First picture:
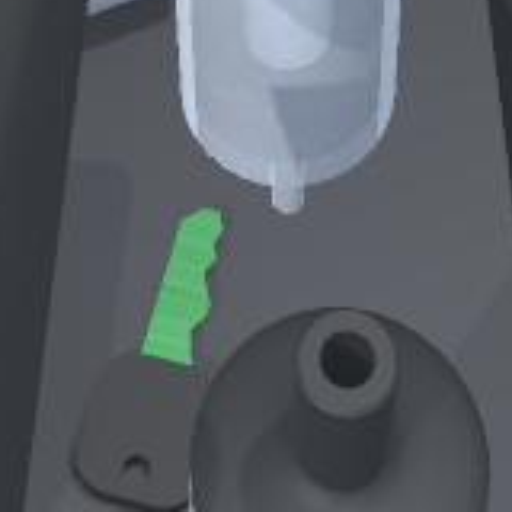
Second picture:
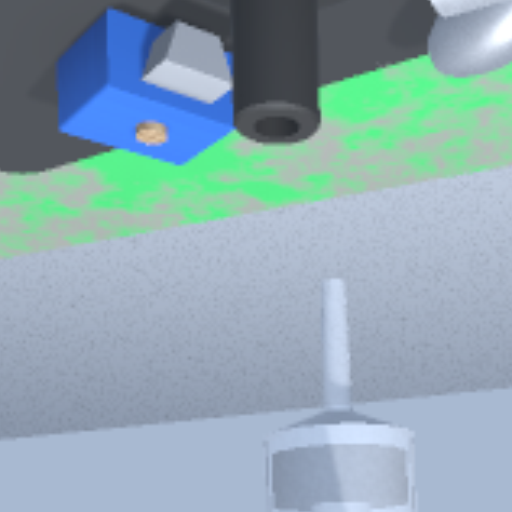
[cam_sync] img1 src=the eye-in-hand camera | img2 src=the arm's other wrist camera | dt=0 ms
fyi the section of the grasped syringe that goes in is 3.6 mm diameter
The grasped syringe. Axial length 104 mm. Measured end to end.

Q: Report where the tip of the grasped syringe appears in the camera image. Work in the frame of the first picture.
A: x=288, y=198
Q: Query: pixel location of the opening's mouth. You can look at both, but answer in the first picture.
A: x=347, y=359
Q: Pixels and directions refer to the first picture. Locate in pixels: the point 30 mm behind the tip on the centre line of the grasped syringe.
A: x=288, y=4
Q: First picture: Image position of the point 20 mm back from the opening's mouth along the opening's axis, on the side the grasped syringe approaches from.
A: x=355, y=250
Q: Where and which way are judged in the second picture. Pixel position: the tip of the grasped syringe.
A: x=332, y=283
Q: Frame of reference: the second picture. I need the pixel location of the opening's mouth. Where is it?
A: x=276, y=127
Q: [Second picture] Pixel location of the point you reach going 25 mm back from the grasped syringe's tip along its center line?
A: x=340, y=492
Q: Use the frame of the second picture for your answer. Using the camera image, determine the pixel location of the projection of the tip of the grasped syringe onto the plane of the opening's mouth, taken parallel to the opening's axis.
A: x=330, y=153
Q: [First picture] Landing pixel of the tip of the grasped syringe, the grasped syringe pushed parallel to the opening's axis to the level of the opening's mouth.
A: x=285, y=281
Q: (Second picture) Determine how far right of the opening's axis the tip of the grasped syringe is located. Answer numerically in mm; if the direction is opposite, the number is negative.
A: 6
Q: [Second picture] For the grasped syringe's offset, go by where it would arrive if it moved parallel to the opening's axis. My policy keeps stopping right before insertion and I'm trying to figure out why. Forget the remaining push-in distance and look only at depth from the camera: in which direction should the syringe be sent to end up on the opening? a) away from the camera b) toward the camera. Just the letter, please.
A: b
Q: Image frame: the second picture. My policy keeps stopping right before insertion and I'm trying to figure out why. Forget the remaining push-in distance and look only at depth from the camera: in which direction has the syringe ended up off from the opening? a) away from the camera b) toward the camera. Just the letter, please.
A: a
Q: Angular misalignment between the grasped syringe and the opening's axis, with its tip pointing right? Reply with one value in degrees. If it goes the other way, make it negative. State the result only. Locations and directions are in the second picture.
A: -1
